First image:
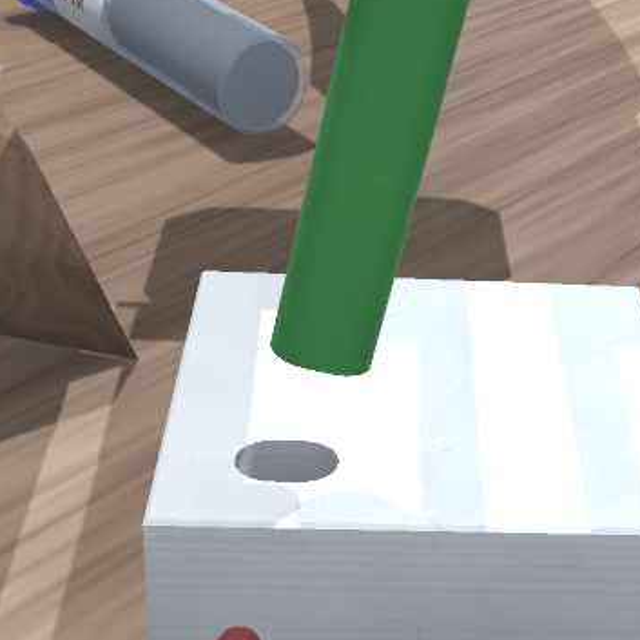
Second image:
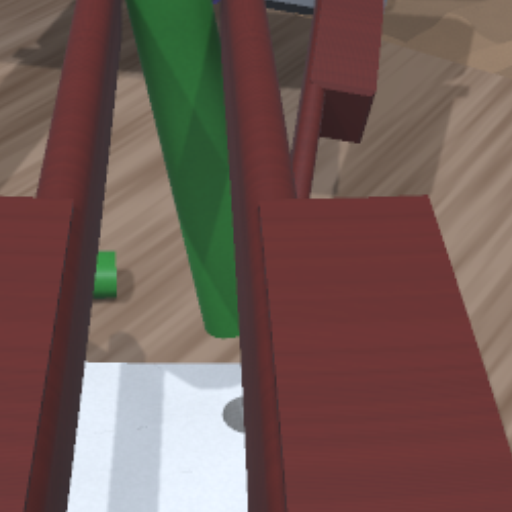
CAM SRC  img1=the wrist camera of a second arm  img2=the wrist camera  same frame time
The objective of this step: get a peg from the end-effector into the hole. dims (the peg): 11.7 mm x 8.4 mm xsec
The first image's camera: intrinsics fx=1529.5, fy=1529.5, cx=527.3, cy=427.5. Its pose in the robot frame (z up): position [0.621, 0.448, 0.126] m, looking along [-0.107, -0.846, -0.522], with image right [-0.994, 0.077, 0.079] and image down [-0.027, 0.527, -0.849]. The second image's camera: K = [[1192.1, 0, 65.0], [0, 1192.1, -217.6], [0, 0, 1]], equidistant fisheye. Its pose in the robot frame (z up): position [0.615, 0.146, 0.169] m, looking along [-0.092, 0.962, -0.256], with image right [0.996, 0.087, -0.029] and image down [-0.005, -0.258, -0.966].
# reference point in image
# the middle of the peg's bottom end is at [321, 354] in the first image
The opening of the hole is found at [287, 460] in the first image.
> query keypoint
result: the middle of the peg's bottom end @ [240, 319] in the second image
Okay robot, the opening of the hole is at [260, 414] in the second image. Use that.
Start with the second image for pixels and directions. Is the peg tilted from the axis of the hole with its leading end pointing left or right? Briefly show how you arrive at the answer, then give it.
Leading end at [240, 319]
50 mm back along its center line: [181, 56]
If it were straight, that would be at [253, 48]
The difference has a component of 71.8 px left
At about 7.1 px/mm, that's 71.8 / 7.1 = 10.1 mm
Its rear end leans asin(10.1 / 50) = 12° that way, so its leading end points right
Final answer: right

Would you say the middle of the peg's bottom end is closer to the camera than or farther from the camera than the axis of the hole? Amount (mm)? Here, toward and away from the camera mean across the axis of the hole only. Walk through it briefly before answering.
The second image: leading end at [240, 319], hole at [260, 414]
The first image: leading end at [321, 354], hole at [287, 460]
Let g be the gap along the axis, d the offset away from the second image's camera, and s the offset to the right in the second image
s ≈ -4.5 mm
In the second image it looks 15.4 mm out along the axis: 0.71 g + 0.71 d + 0.01 s = 15.4
In the first image it looks 12.1 mm out along the axis: 0.84 g - 0.54 d + 0.08 s = 12.1
Solving: g = 17.5 mm, d = 4.2 mm
Final answer: 4.2 mm farther

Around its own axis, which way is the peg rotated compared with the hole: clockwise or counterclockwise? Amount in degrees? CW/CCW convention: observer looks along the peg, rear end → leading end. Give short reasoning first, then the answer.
Across its leading end, its midline runs from [204, 325] to [275, 313]
Matched to the hole, that would run from [204, 325] to [275, 313]
So it's rolled about 0°
Final answer: 0°
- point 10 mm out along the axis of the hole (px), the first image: [286, 389]
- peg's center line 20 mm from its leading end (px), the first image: [360, 195]
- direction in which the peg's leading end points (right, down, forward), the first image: [-0.28, 0.83, 0.48]
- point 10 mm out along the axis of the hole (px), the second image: [264, 371]
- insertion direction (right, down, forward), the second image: [0.03, 0.97, 0.26]
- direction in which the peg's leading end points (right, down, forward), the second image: [0.23, 0.94, 0.24]
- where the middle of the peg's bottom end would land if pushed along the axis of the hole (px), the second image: [234, 395]
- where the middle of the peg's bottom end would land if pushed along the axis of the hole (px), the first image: [319, 482]

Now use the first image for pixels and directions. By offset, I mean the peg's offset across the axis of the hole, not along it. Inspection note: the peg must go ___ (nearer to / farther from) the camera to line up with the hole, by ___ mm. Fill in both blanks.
Farther from, 4.8 mm

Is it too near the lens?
Yes
